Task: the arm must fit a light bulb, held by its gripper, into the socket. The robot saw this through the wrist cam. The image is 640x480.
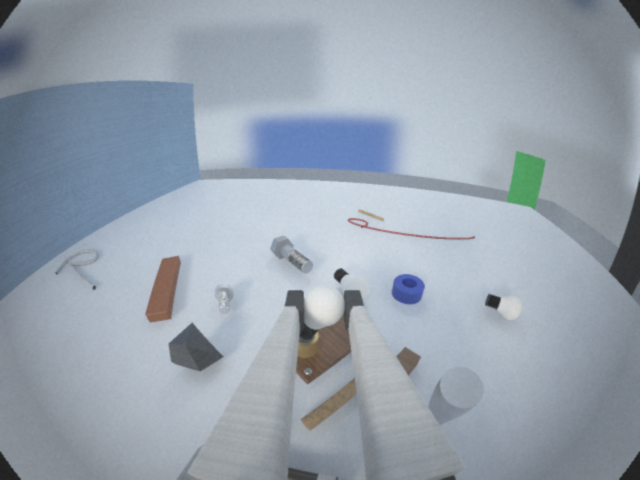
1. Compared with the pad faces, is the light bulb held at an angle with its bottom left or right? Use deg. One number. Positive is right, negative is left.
-27
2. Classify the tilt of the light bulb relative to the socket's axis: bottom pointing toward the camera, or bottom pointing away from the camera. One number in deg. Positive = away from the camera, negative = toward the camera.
+5
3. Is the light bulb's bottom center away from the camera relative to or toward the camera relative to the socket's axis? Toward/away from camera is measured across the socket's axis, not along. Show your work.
Bottom at (304, 332), socket at (304, 335)
Gap along the axis ≈ 7.5 mm
Pushed straight in, it lands at (304, 339)
Its miss has a component of 3.7 px toward the camera
Scale that way ≈ 1.05 px/mm
Offset = 3.7 / 1.05 = 3.5 mm
Final answer: Toward
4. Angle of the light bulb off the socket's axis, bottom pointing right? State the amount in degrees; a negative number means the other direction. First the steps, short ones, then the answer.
Bottom at (304, 332)
30 mm back along its center line: (324, 305)
If it were straight, that would be at (302, 300)
The difference has a component of 21.9 px right
At about 1.63 px/mm, that's 21.9 / 1.63 = 13.4 mm
Its top leans asin(13.4 / 30) = 27° that way, so its bottom points left
Final answer: -27
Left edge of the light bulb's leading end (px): (295, 330)
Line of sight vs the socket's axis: 40 deg
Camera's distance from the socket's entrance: 17.7 cm
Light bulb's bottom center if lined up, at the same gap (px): (304, 328)
